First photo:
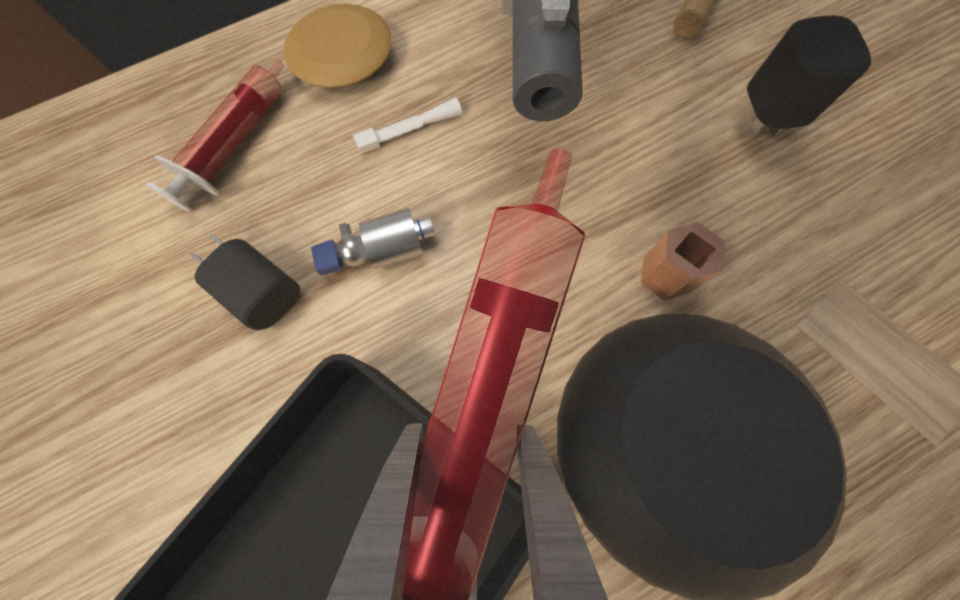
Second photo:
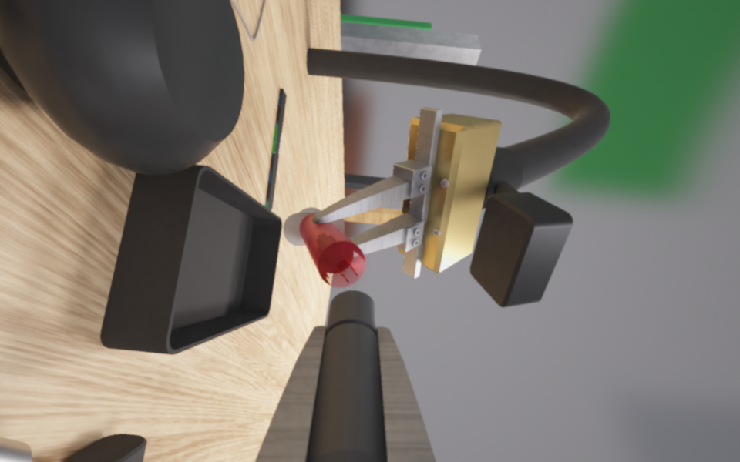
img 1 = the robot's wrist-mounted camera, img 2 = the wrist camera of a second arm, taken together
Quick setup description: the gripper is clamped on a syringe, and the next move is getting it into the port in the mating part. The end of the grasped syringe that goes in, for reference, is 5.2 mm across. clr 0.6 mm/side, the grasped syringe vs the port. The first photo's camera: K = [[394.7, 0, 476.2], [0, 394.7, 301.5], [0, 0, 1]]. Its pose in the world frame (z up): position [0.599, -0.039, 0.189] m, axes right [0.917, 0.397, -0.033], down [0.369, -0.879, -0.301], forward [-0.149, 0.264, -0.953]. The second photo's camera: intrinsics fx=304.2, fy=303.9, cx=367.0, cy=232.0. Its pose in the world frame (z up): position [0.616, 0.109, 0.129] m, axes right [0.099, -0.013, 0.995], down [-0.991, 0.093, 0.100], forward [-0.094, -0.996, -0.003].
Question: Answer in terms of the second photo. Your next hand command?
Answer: Swing the syringe's back end 15° right and 17° to the near side, pivoting on its tip. Shift the syringe 0.7 mm right and 2.6 mm to the far side. Then push it straight in.
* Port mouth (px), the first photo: (547,99)
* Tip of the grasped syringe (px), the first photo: (561,153)
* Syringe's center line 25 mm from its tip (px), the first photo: (522,278)
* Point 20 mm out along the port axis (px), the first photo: (549,191)
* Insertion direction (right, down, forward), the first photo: [0.02, -0.97, 0.24]
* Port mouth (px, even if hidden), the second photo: (352,307)
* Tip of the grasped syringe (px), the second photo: (351,277)
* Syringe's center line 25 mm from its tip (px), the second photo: (336,256)
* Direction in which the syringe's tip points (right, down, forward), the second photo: [0.30, 0.19, -0.93]
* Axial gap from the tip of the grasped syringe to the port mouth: 11.4 mm
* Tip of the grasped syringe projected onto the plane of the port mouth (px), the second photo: (350,300)
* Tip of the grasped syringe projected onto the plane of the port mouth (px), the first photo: (559,102)
